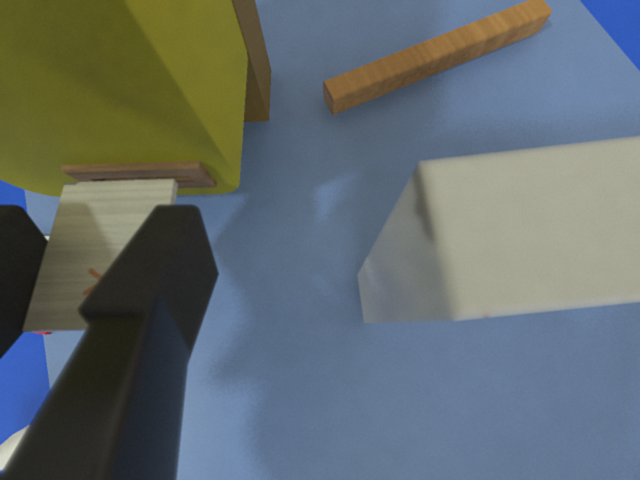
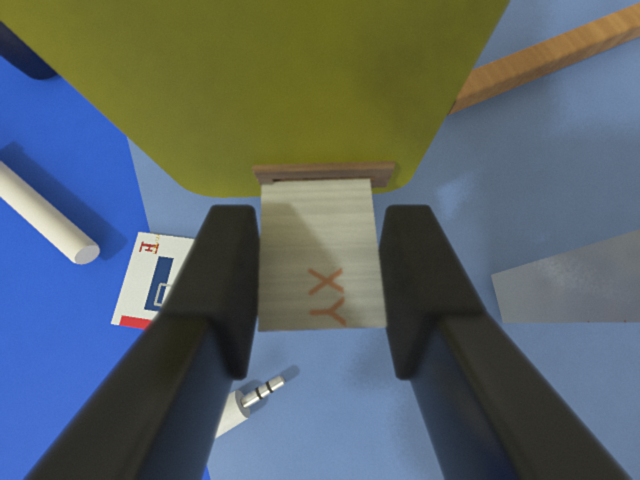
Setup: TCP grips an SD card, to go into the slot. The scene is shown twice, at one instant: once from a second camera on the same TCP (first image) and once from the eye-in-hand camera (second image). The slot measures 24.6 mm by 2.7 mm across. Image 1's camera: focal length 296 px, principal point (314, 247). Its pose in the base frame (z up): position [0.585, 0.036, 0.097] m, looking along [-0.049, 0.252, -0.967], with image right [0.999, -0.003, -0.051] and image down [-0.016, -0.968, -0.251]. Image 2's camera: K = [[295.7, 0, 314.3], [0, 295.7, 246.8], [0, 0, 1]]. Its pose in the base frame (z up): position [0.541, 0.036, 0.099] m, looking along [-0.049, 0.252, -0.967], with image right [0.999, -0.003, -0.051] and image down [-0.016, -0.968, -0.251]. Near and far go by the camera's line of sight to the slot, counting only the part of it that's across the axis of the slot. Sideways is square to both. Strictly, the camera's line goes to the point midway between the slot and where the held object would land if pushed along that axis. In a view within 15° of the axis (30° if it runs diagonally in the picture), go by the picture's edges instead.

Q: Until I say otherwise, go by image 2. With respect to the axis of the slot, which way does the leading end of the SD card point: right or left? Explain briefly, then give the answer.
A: Leading end at (315, 182)
30 mm back along its center line: (321, 319)
If it were straight, that would be at (316, 320)
The difference has a component of 5.6 px right
At about 5.12 px/mm, that's 5.6 / 5.12 = 1.1 mm
Its tail end leans asin(1.1 / 30) = 2° that way, so its leading end points left
Final answer: left
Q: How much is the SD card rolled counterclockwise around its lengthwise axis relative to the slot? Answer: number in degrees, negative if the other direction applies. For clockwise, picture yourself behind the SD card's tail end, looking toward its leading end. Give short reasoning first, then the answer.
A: Across its leading end, its midline runs from (262, 184) to (368, 181)
Matched to the slot, that would run from (262, 186) to (369, 179)
So it's rolled about 3° clockwise
Final answer: -3
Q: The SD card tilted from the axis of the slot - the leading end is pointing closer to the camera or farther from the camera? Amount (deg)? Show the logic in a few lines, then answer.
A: If it were straight, the SD card would be seen about 63° from end-on
It's seen about 58° from end-on
Its tail end leans 63 - 58 = 5° closer to the camera, so its leading end points farther from the camera
Final answer: farther, 5 deg
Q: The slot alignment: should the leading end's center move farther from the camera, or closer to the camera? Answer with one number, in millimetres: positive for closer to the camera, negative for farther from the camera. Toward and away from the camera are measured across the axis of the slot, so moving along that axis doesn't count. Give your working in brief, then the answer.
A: Image 2: leading end at (315, 182), slot at (323, 180)
Image 1: leading end at (122, 182), slot at (142, 180)
Let g be the gap along the axis, d the offset away from image 2's camera, and s the offset to the right in image 2
s ≈ -1.8 mm
In image 2 it looks 0.5 mm out along the axis: 0.89 g + 0.46 d + 0.01 s = 0.5
In image 1 it looks -3.8 mm across the axis (right is positive): 0.55 d + 0.83 s = -3.8
Solving: g = 2.7 mm, d = -4.2 mm
Final answer: -4.2
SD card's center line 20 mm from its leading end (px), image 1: (104, 268)
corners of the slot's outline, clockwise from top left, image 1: (89, 179), (190, 176), (195, 181), (98, 184)
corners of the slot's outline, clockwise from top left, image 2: (271, 179), (375, 176), (373, 181), (273, 184)
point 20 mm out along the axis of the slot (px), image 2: (324, 261)
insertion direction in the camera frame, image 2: [0.00, -0.97, 0.25]
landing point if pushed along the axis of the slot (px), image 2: (315, 171)
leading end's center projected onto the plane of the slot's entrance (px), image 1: (124, 171)
